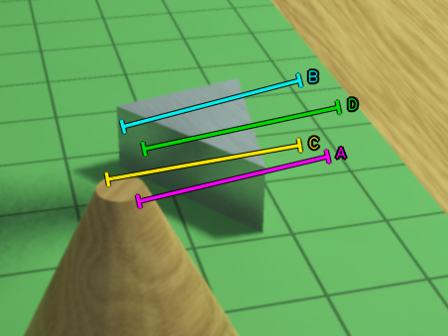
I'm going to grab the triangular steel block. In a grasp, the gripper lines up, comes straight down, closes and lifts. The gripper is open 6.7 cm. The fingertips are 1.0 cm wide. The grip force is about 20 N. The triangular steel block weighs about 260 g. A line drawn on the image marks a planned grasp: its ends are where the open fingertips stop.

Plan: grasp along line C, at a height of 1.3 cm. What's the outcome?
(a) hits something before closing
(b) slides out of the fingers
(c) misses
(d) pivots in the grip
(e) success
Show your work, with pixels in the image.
Open fingertips: (107, 179) and (299, 145)
Way in: clear.
The fingers overlap it by 1.1 cm from their tips.
Width at the pads: 2.6 cm
Once gripped, the pads press on it about 20° from head-on.
Weight: about 260 g
Center of mass: (205, 146), 1.1 cm horizontally from the middle of where it's gripped
The pads can hold that.
Answer: e
